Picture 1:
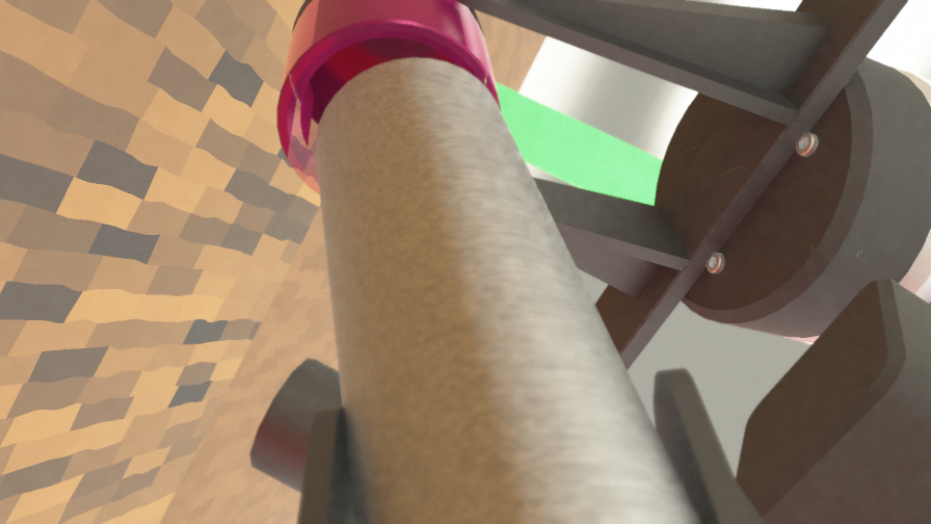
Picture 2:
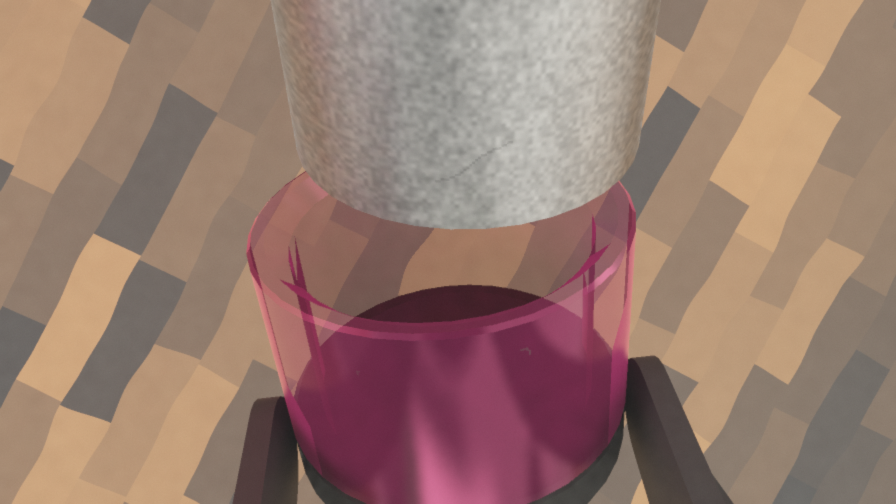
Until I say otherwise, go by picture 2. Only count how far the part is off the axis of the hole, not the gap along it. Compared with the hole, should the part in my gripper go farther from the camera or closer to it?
It should go farther from the camera.
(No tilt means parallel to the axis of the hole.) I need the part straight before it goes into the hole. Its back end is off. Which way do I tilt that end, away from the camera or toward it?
Away from the camera.
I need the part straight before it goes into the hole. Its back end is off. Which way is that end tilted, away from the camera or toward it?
Toward the camera.
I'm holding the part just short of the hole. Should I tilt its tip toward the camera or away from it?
Toward the camera.
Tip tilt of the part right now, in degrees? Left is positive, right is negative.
+3.0°
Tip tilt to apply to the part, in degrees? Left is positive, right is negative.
-3.0°
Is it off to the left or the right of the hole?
right
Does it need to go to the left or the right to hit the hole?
left
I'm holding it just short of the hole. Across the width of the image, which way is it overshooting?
To the right.
